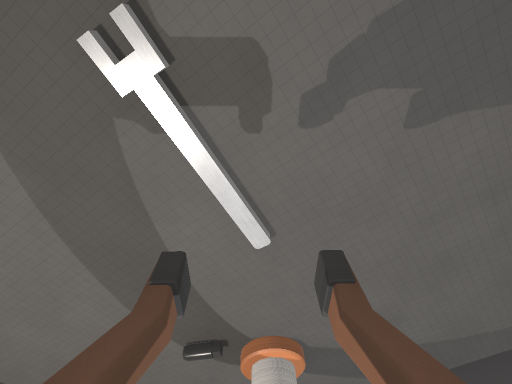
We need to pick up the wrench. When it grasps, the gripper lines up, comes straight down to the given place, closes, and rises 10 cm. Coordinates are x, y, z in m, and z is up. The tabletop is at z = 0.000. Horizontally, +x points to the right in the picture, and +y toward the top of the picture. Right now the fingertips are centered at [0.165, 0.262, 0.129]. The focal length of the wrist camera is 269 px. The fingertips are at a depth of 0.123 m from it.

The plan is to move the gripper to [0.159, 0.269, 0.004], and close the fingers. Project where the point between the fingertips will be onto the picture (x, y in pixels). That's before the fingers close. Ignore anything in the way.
[245, 152]

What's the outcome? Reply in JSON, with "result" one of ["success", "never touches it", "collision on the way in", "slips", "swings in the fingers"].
{"result": "collision on the way in"}

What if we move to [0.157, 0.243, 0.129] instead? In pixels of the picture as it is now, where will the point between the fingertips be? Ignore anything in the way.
[237, 296]

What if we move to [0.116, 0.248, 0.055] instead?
[184, 206]

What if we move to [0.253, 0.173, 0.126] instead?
[392, 365]

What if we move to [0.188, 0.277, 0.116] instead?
[301, 224]

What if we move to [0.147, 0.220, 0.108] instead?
[222, 294]

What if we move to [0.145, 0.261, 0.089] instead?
[219, 220]

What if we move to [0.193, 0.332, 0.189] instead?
[461, 224]

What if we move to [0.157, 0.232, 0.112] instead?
[239, 283]
